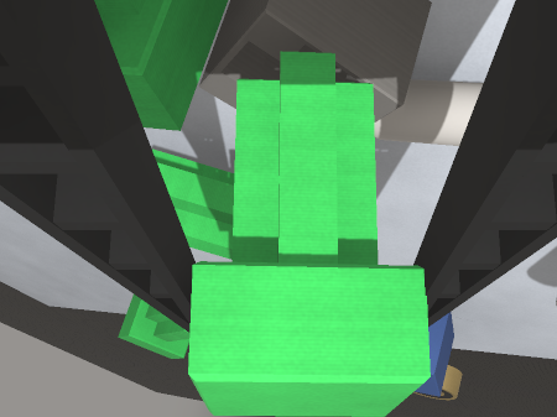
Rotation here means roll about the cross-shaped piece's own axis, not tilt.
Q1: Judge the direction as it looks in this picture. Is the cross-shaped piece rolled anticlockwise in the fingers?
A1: No
